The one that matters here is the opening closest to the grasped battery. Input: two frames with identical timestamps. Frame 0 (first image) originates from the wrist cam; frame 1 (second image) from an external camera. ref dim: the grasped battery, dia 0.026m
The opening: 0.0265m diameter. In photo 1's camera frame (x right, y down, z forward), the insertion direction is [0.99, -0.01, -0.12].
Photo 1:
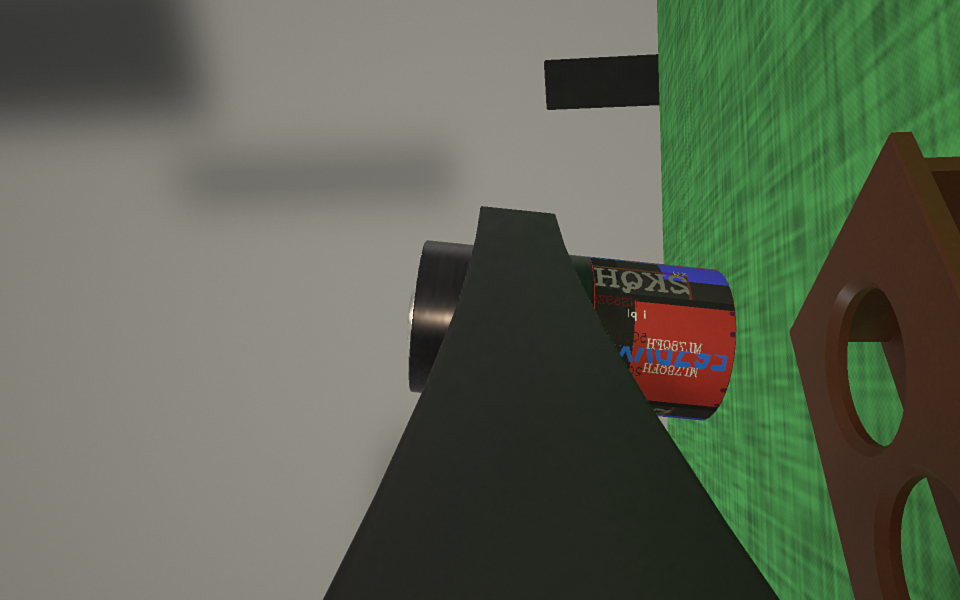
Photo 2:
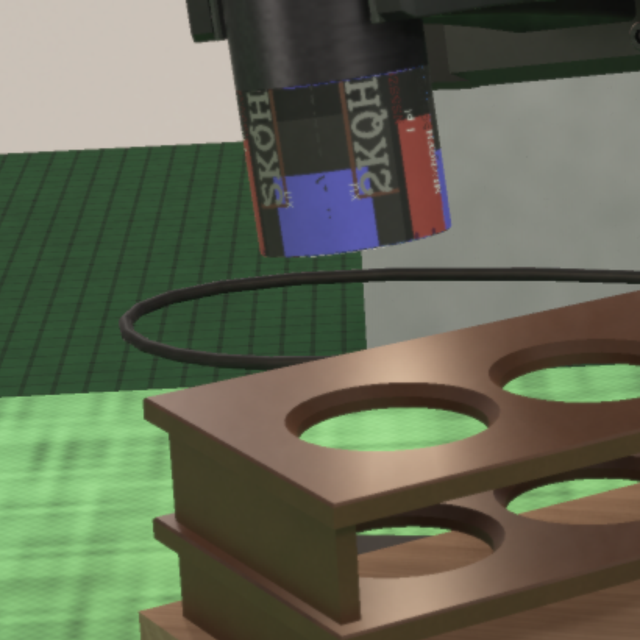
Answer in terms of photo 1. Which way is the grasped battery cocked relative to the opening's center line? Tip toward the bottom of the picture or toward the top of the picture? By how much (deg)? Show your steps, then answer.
Tip at (706, 344)
50 mm back along its center line: (417, 315)
If it were straight, that would be at (422, 344)
The difference has a component of 27.1 px toward the top of the picture
At about 5.66 px/mm, that's 27.1 / 5.66 = 4.8 mm
Its rear end leans asin(4.8 / 50) = 6° that way, so its tip points toward the bottom of the picture
Answer: Down, 6 deg
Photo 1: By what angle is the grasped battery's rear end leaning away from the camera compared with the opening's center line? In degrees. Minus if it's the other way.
-8
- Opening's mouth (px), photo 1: (860, 366)
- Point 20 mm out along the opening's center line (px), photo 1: (736, 365)
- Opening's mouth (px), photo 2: (392, 415)
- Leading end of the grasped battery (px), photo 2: (356, 241)
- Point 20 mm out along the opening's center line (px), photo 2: (384, 275)
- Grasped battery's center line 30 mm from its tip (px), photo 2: (323, 18)
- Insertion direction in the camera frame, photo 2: [0.04, 0.95, 0.32]
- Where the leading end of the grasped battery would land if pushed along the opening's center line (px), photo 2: (366, 416)
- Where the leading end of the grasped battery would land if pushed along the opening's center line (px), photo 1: (859, 344)
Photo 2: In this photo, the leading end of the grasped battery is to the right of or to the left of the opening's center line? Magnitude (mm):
Left, 3.6 mm
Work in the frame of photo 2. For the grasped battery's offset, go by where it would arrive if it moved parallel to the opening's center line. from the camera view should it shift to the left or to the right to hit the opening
to the right
